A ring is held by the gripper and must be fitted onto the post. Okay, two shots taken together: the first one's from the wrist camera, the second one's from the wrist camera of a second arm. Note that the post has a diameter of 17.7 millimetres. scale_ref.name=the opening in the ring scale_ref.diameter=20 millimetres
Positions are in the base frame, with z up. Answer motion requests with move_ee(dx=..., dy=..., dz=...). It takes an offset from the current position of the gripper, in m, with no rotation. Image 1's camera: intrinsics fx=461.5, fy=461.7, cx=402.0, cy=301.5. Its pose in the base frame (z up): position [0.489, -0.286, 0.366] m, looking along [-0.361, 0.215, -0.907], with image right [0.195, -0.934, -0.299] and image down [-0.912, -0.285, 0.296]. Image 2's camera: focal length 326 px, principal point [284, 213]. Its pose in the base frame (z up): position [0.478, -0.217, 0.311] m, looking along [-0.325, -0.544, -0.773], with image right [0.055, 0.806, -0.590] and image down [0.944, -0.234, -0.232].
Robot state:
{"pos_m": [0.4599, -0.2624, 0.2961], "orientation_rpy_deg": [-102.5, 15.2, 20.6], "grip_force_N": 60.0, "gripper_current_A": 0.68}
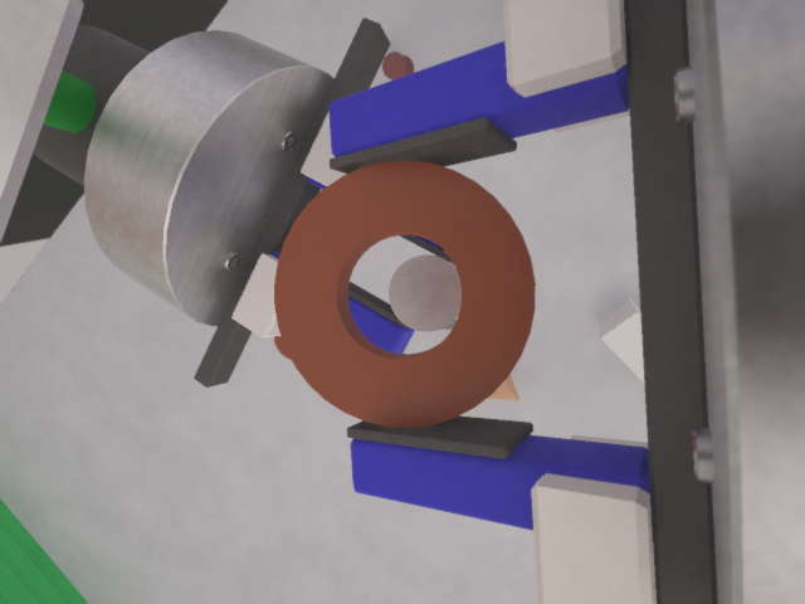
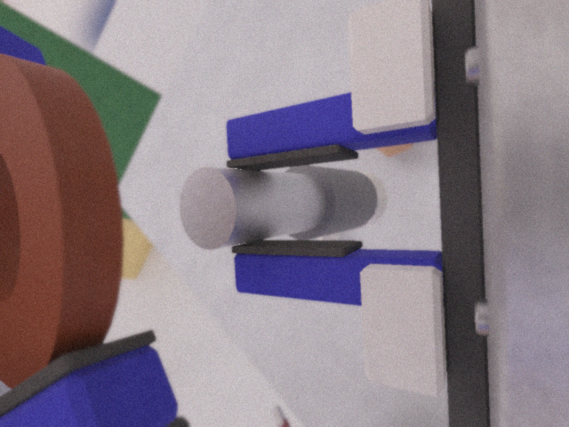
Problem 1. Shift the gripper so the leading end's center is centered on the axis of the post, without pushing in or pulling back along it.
move_ee(dx=-0.0002, dy=0.0006, dz=0.0001)
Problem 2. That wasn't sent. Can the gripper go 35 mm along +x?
move_ee(dx=0.0350, dy=0.0000, dz=0.0000)
